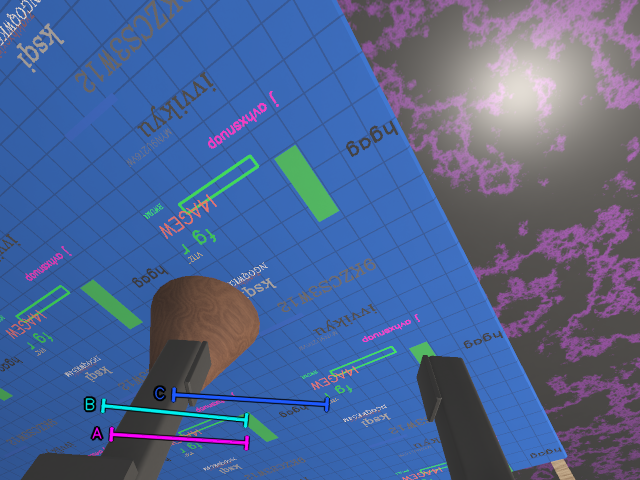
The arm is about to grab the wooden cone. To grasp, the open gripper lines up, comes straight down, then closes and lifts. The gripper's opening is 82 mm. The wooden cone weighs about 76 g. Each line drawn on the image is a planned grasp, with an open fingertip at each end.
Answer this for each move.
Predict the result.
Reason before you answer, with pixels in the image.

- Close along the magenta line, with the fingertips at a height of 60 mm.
Open fingertips: [111, 434] and [246, 443]
Way in: clear.
Between the pads: nothing. They close 22 mm to the side of it.
Answer: The fingers miss it, and close on air.
